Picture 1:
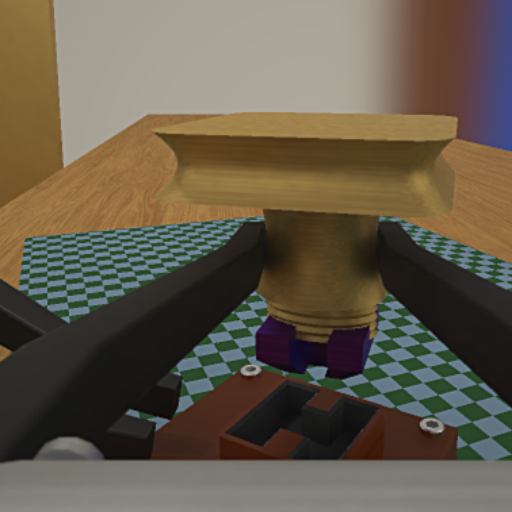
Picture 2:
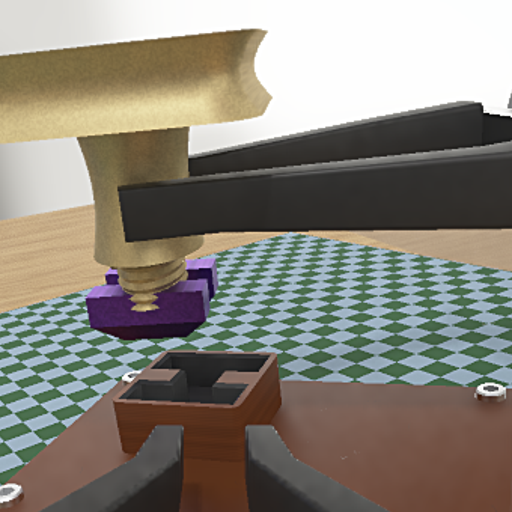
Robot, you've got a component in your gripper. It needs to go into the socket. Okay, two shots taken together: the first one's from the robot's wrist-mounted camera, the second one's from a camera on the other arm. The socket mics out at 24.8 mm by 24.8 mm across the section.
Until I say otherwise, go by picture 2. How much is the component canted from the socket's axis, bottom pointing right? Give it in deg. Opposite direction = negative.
-1

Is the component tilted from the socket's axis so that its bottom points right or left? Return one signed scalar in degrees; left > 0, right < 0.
1
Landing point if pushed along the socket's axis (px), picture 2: [168, 374]
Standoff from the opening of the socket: 11.3 mm

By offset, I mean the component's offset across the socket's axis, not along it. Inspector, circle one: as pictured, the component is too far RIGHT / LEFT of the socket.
Left

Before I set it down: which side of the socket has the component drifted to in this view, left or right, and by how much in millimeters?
Left, 6.4 millimeters
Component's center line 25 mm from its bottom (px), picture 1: [321, 261]
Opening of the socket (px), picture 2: [197, 375]

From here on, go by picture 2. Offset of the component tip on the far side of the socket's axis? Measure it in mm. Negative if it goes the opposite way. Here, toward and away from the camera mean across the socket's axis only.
3.2
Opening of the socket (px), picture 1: [305, 419]
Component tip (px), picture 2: [160, 327]
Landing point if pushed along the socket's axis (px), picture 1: [320, 404]
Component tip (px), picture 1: [321, 361]

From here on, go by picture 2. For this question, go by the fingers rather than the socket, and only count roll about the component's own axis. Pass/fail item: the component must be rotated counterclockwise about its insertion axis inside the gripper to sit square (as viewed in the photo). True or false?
True

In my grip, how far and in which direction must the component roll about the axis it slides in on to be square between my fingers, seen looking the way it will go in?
14° counterclockwise

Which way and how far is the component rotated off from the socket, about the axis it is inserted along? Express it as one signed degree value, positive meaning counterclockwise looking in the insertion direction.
+14°
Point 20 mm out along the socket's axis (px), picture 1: [306, 338]
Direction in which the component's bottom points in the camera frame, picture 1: [0.00, 0.98, 0.19]
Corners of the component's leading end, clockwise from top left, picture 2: [137, 318], [195, 315], [186, 337], [124, 340]
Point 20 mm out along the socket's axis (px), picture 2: [185, 289]

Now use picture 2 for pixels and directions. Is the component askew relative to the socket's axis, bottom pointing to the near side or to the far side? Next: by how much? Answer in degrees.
1° to the far side
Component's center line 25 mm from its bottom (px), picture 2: [145, 214]
